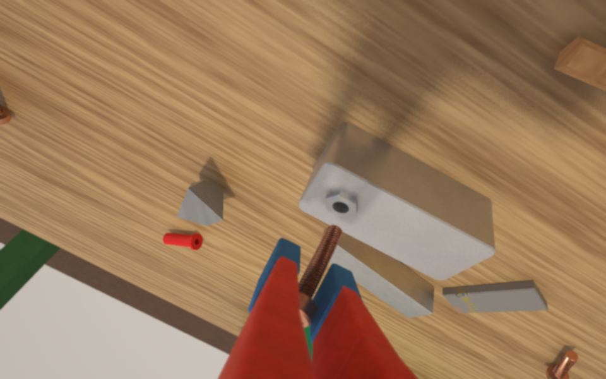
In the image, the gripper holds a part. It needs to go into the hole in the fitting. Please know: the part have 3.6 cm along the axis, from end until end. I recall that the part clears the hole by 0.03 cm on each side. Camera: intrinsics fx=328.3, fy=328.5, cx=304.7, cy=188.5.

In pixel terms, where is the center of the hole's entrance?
(340, 207)
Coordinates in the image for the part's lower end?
(335, 230)
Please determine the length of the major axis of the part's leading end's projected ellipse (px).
16
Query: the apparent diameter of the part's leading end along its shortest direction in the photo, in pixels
10
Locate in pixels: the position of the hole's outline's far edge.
(339, 212)
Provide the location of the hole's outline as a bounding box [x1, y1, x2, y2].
[332, 201, 349, 213]
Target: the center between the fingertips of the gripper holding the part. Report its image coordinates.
(305, 277)
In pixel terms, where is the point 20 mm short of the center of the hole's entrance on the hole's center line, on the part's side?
(326, 250)
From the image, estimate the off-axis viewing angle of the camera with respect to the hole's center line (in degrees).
51
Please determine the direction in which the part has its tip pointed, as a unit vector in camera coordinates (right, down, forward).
[0.41, -0.62, 0.66]
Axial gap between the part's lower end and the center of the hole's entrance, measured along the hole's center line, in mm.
11.2 mm
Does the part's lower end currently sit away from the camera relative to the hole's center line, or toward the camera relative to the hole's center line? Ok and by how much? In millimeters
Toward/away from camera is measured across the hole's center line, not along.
0.5 mm toward
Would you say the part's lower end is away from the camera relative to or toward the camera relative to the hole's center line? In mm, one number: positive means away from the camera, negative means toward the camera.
-0.5
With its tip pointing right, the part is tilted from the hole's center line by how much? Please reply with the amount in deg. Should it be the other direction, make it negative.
7
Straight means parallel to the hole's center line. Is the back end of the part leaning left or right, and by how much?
Left, 7°
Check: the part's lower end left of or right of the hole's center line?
right
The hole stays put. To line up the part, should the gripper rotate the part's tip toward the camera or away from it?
Rotate the tip 3° toward the camera.
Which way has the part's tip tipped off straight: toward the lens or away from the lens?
Away from the lens, by 3°.
